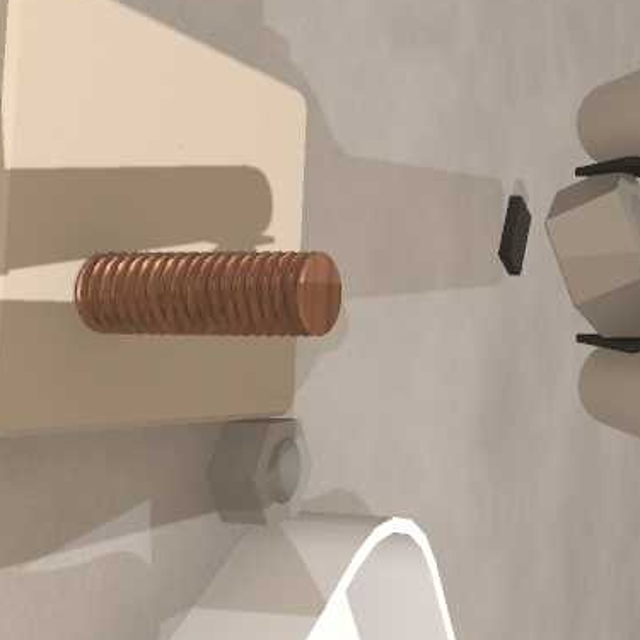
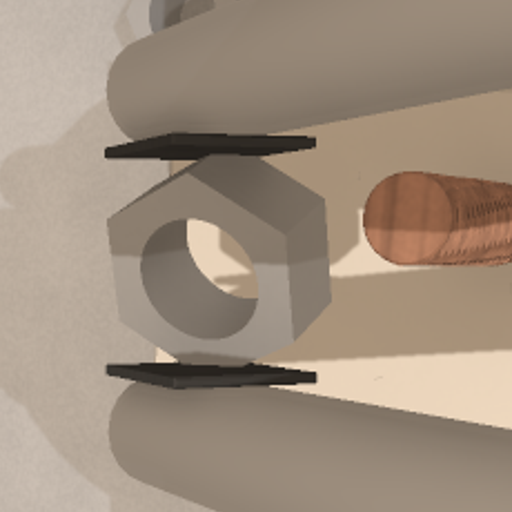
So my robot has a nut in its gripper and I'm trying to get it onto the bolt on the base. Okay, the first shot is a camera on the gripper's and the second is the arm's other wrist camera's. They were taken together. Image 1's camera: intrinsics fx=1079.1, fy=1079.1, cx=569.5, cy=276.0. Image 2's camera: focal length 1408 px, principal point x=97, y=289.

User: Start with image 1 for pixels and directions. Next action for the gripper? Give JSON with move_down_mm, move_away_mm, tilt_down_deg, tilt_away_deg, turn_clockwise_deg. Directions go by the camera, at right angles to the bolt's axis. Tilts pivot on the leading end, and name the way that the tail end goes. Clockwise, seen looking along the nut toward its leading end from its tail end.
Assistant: {"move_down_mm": 2.7, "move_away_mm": -2.7, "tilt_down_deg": 22, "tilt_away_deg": 2, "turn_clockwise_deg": 0}
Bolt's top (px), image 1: x=322, y=294
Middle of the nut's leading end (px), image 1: x=582, y=270
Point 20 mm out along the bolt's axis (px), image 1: x=489, y=294
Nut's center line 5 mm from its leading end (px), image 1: x=624, y=252
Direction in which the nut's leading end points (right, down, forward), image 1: [-0.88, 0.37, 0.28]
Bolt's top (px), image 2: x=405, y=218
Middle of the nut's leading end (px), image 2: x=242, y=241
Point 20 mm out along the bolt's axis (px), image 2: x=320, y=213
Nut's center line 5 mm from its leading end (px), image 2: x=216, y=264
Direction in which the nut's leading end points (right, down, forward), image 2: [0.50, -0.39, 0.77]
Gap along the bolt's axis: 29.8 mm
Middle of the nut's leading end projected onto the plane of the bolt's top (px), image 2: x=379, y=244
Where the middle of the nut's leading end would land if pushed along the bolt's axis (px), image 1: x=334, y=270
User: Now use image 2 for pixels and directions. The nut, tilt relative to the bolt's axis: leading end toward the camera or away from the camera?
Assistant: Away
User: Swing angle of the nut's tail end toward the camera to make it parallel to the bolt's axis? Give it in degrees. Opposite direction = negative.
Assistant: -2.8
